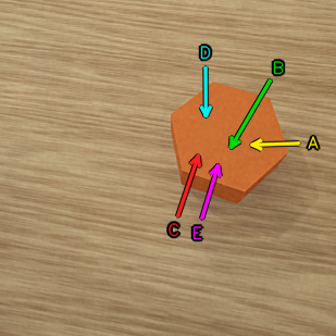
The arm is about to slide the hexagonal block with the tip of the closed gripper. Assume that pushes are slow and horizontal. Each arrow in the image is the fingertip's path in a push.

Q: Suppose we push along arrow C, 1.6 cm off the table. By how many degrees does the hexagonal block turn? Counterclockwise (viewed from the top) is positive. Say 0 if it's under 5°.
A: -7
